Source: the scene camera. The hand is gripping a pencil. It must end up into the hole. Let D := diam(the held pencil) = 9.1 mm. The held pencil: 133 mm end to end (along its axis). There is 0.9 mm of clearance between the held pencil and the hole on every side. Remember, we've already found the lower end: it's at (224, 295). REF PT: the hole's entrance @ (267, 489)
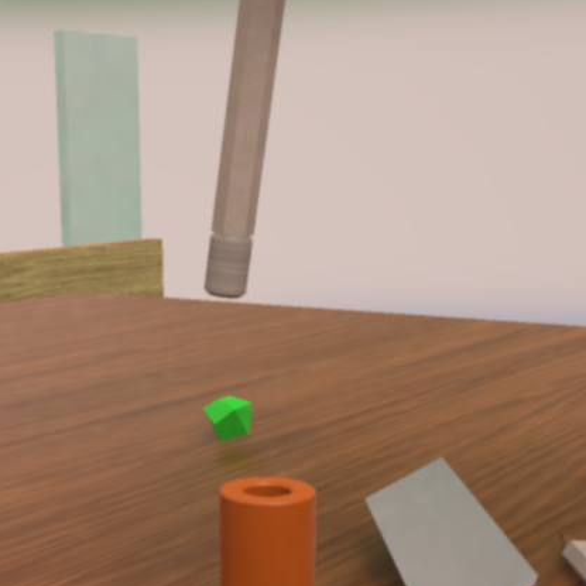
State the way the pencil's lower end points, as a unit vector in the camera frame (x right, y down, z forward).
[-0.09, 0.95, 0.29]
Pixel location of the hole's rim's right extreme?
(291, 489)
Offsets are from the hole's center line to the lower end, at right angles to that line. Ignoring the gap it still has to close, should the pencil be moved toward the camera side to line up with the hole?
No
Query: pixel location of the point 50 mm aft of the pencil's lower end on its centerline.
(255, 51)
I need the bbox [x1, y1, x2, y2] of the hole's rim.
[243, 482, 291, 496]
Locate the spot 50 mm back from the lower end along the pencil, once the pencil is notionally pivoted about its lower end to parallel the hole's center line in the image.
(222, 52)
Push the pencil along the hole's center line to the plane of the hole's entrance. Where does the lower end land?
(225, 494)
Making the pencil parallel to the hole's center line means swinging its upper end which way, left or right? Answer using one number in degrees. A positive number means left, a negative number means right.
8
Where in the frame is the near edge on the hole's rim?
(267, 496)
